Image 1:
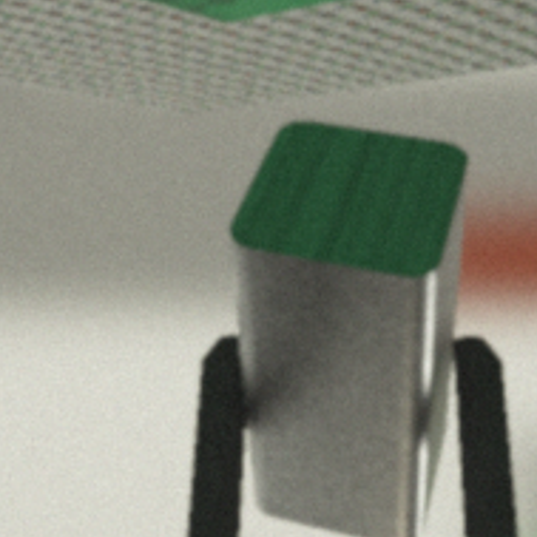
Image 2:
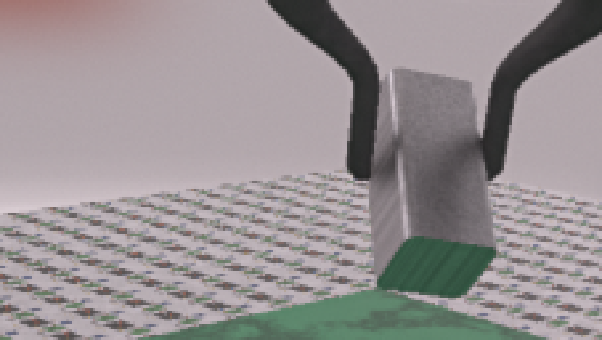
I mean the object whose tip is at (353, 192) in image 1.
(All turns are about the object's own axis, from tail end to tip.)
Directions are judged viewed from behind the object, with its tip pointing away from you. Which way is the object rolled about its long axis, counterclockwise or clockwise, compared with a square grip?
counterclockwise

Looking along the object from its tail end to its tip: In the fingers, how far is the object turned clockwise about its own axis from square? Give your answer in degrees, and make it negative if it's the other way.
-14
